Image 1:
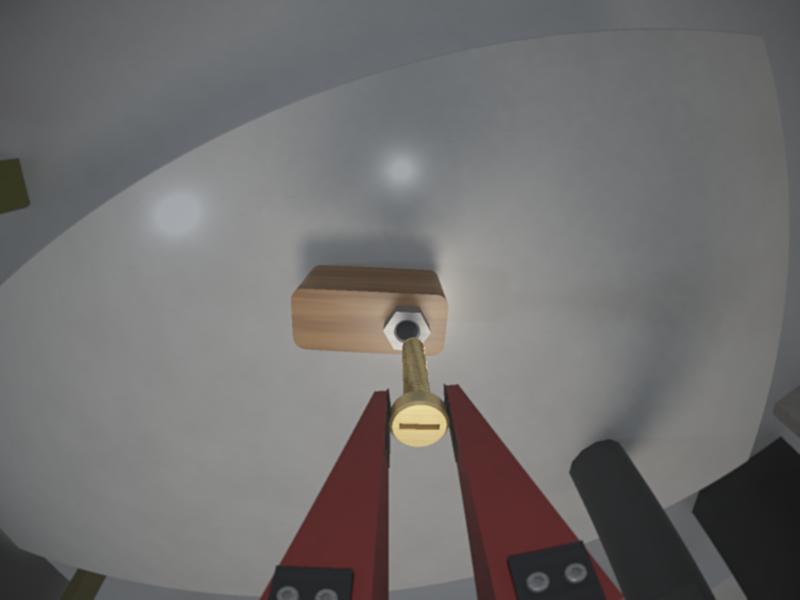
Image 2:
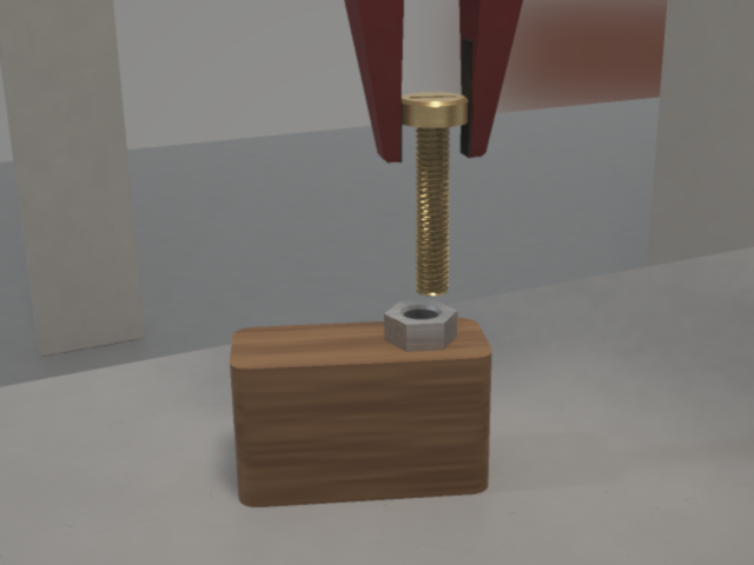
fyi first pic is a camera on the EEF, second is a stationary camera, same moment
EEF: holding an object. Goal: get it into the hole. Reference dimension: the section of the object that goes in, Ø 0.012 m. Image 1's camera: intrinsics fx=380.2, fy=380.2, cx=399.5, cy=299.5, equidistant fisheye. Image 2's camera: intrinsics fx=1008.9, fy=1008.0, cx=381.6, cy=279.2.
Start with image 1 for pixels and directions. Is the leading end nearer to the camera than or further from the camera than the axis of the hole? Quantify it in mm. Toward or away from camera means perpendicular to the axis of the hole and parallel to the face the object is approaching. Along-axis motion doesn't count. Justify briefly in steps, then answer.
Image 1: leading end at [412, 347], hole at [407, 331]
Image 2: leading end at [431, 290], hole at [420, 312]
Let g be the gap along the axis, d the offset away from image 1's camera, and s the offset to the right in image 1
s ≈ 2.5 mm
In image 1 it looks 8.4 mm out along the axis: 0.42 g + 0.91 d - 0.01 s = 8.4
In image 2 it looks 7.3 mm out along the axis: 0.93 g - 0.34 d + 0.09 s = 7.3
Solving: g = 9.4 mm, d = 4.9 mm
Answer: further, 4.9 mm
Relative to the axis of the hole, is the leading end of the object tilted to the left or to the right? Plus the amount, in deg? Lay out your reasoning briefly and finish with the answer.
Leading end at [412, 347]
50 mm back along its center line: [417, 401]
If it were straight, that would be at [417, 401]
The difference has a component of 0.0 px to the left
At about 2.4 px/mm, that's 0.0 / 2.4 = 0.0 mm
Its tail end leans asin(0.0 / 50) = 0° that way
Answer: 0°
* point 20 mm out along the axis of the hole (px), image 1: [408, 348]
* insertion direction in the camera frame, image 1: [-0.01, -0.34, 0.94]
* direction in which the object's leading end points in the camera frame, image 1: [-0.01, -0.34, 0.94]
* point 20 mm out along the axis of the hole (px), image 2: [421, 258]
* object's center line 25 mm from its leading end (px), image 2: [432, 221]
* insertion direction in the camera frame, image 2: [0.01, 0.95, 0.33]
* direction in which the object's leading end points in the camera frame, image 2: [0.01, 0.95, 0.33]
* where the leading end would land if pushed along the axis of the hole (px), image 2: [431, 316]
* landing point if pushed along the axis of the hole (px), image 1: [412, 339]
